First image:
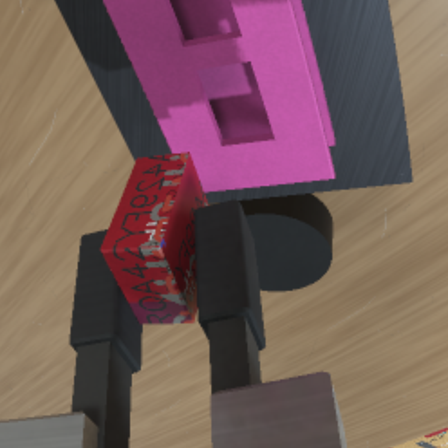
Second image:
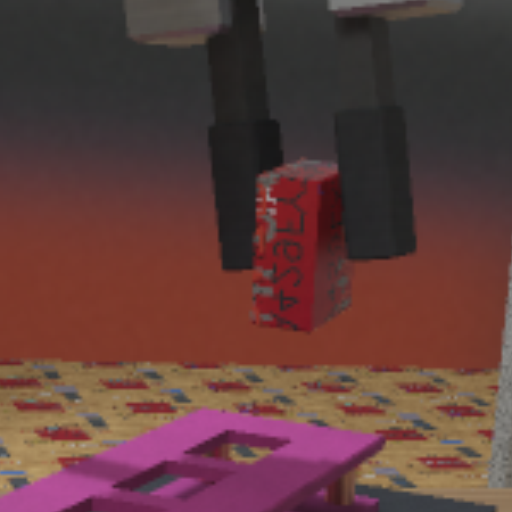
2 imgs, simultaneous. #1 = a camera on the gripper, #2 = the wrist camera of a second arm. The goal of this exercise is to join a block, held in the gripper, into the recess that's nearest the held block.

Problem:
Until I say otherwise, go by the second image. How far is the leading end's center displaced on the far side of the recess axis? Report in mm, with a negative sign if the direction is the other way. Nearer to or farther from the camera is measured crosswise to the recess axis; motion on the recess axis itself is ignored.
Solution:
-1.8
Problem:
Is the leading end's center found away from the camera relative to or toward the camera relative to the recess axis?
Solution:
Toward
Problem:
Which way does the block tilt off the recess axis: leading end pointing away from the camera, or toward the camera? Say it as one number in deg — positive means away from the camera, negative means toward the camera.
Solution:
5
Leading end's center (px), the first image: [178, 193]
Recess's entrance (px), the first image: [235, 106]
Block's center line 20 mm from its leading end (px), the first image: [153, 274]
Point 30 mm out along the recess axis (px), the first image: [214, 217]
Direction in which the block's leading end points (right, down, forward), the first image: [0.23, -0.65, 0.72]
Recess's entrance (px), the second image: [239, 446]
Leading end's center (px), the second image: [302, 316]
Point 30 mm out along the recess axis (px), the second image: [253, 261]
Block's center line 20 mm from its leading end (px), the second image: [308, 190]
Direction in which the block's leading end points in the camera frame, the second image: [-0.06, 0.95, 0.30]
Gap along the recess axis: 22.1 mm
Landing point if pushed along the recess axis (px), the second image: [290, 452]
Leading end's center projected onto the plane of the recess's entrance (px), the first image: [197, 116]
